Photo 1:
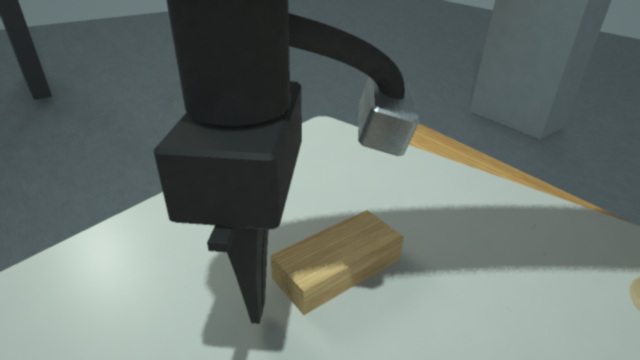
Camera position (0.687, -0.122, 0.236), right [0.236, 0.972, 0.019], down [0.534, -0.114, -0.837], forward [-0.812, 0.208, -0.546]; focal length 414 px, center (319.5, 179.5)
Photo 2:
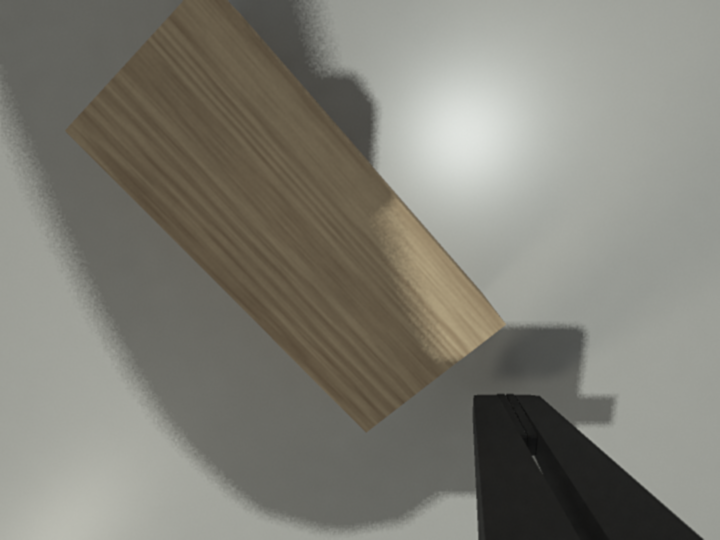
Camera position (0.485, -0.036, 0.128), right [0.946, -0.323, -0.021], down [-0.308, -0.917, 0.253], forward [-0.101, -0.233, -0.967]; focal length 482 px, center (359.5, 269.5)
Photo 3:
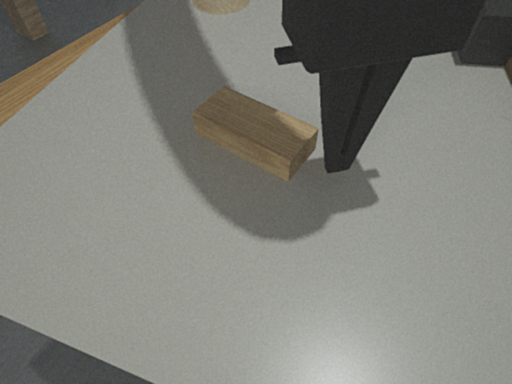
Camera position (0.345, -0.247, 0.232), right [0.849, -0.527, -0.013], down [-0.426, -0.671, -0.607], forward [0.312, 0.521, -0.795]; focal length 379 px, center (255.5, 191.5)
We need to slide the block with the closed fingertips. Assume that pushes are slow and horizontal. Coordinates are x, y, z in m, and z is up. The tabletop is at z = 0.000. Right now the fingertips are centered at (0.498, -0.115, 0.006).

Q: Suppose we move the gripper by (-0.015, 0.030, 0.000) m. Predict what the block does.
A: It slides along with almost no turn.

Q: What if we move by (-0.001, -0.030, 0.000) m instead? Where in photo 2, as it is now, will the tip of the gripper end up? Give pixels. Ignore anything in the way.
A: (528, 490)

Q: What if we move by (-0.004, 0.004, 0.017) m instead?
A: (501, 429)

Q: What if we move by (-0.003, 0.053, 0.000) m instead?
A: (437, 226)

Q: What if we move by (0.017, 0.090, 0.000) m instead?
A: (479, 50)

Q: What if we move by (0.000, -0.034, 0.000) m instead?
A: (533, 500)
